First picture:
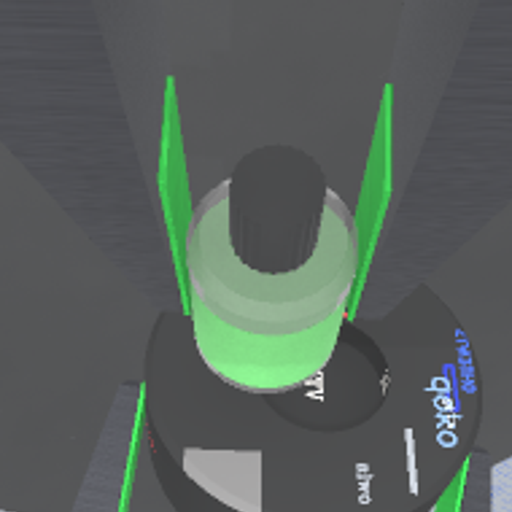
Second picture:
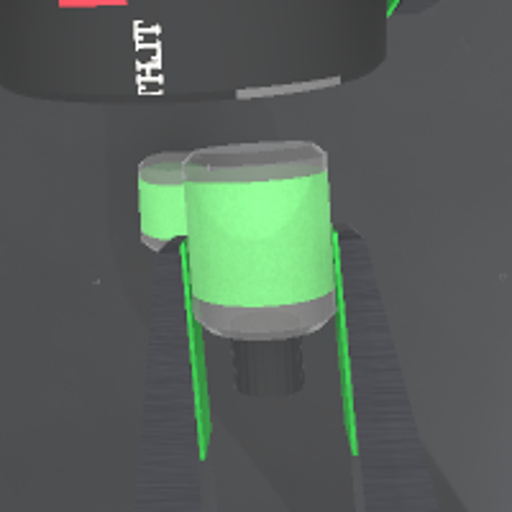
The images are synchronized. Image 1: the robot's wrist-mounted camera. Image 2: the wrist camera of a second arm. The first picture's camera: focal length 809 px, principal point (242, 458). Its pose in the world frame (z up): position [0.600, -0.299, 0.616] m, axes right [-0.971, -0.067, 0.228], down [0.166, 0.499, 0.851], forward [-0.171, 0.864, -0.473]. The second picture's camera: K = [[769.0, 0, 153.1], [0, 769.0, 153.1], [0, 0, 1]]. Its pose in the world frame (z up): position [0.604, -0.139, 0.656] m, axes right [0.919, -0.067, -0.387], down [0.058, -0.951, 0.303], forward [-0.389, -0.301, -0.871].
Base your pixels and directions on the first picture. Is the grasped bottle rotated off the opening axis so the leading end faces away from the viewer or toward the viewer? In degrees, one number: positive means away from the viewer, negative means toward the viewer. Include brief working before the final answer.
Leading end at (265, 332)
30 mm back along its center line: (273, 244)
If it were straight, that would be at (283, 217)
The difference has a component of 26.3 px toward the viewer
At about 5.08 px/mm, that's 26.3 / 5.08 = 5.2 mm
Its tail end leans asin(5.2 / 30) = 10° that way, so its leading end points away from the viewer
Answer: 10

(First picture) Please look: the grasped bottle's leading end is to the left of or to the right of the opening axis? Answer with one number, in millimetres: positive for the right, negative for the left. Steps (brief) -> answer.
Leading end at (265, 332), opening at (322, 372)
Gap along the axis ≈ 14.3 mm
Pushed straight in, it lands at (258, 373)
Its miss has a component of 61.7 px to the left
Scale that way ≈ 4.96 px/mm
Offset = 61.7 / 4.96 = 12.4 mm
Answer: -12.4

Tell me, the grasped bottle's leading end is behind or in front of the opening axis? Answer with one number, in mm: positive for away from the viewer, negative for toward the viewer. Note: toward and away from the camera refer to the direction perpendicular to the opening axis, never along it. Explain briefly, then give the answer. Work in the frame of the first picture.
The first picture: leading end at (265, 332), opening at (322, 372)
The second picture: leading end at (252, 147), opening at (179, 70)
Let g be the gap along the axis, d the offset away from the first picture's camera, and s the offset to the right in the first picture
s ≈ -12.4 mm
In the first picture it looks 4.2 mm out along the axis: 0.56 g + 0.83 d + 0.06 s = 4.2
In the second picture it looks 14.5 mm out along the axis: 0.99 g - 0.14 d + 0.01 s = 14.5
Solving: g = 14.3 mm, d = -3.7 mm
Answer: -3.7

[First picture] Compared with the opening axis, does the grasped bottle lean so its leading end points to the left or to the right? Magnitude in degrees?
right, 1°
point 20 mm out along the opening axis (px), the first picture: (339, 312)
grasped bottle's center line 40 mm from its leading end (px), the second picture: (267, 361)
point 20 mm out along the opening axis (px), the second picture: (184, 176)
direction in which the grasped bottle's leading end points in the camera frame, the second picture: [-0.08, -0.99, -0.07]
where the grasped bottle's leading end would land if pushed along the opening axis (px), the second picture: (250, 69)
